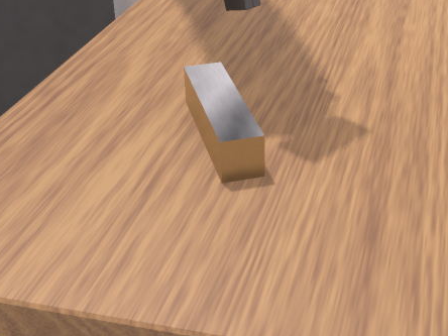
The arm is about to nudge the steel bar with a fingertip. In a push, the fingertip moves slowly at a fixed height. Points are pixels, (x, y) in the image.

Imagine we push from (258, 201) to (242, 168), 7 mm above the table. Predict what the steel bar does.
It slides along with almost no turn.

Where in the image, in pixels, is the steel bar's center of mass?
(221, 117)

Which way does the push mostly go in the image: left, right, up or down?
up
